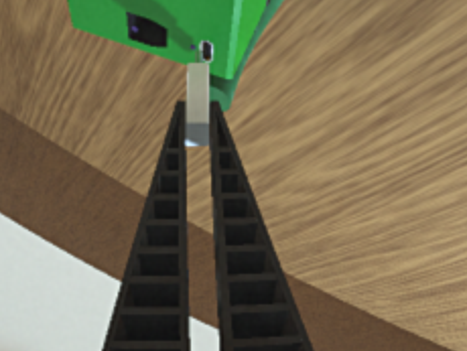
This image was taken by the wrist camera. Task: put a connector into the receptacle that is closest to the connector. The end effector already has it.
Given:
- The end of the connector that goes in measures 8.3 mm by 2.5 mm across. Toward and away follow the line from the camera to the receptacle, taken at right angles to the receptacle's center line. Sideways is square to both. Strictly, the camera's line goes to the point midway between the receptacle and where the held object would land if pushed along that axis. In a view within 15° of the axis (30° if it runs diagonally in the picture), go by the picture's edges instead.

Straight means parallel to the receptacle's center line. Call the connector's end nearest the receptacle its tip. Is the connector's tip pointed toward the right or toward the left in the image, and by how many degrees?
Toward the left, 18°

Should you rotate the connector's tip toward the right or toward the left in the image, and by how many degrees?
Toward the right, 18°

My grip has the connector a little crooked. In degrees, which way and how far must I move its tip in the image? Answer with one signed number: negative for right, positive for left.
-18°

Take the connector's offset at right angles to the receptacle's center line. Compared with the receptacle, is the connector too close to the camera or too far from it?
Too far

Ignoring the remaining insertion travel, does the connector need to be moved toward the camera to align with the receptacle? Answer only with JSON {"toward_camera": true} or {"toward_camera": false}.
{"toward_camera": true}

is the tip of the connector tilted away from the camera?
yes

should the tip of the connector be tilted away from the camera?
no
